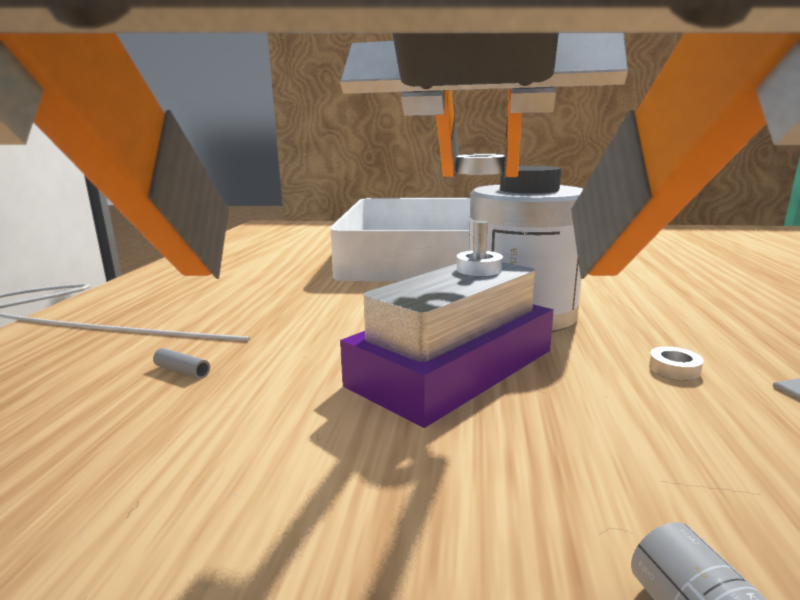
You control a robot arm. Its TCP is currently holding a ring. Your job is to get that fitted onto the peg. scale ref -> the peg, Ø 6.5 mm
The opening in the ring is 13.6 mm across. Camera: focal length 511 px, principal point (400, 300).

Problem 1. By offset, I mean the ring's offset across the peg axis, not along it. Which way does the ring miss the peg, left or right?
left
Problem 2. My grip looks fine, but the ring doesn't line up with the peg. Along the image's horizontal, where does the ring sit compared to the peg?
To the left of it.
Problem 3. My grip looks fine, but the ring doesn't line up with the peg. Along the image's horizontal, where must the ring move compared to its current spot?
To the right of it.
